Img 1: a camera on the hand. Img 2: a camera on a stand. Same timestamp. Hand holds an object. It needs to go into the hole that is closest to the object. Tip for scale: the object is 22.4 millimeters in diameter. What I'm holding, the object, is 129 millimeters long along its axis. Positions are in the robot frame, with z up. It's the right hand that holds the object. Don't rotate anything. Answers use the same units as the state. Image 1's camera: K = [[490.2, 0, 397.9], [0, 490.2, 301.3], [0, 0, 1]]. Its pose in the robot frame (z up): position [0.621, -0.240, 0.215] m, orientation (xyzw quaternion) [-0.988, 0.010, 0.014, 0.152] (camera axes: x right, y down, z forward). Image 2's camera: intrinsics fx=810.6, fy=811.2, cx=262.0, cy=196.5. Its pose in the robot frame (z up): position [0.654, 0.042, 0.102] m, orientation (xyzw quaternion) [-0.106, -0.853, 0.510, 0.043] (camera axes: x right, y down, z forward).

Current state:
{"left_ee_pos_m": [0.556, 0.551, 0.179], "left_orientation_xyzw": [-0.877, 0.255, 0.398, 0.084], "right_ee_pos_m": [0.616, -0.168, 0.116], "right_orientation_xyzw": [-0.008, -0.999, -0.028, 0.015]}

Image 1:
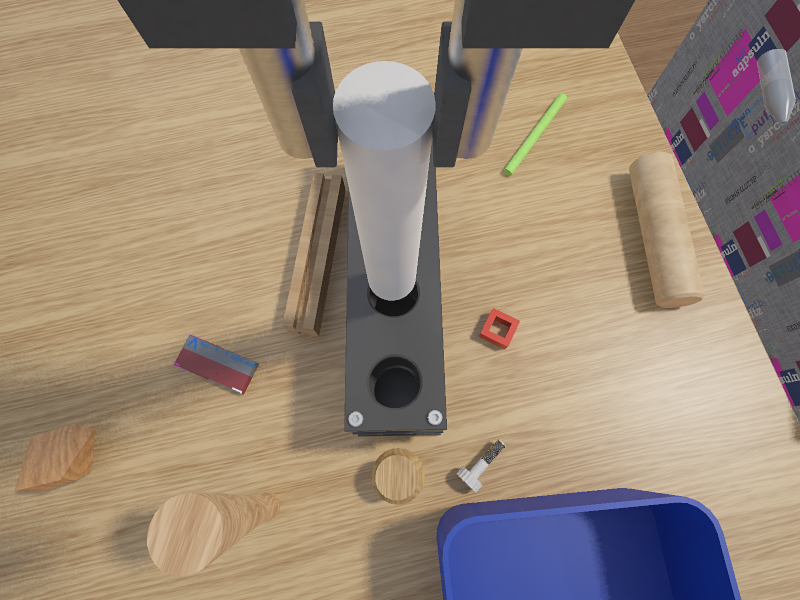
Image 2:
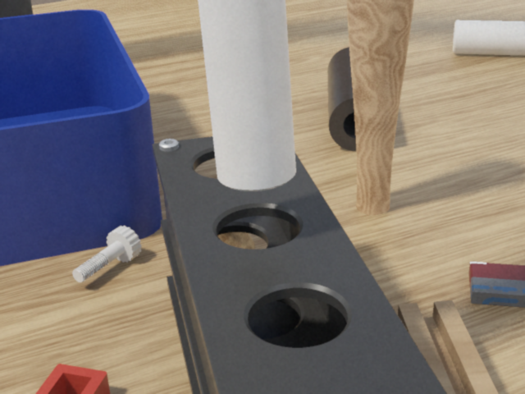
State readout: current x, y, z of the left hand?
[0.556, 0.551, 0.179]
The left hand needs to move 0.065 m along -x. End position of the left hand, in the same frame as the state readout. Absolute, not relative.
[0.491, 0.551, 0.179]
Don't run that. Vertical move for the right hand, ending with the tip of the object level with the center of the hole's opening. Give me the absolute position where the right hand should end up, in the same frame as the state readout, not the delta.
[0.616, -0.168, 0.099]
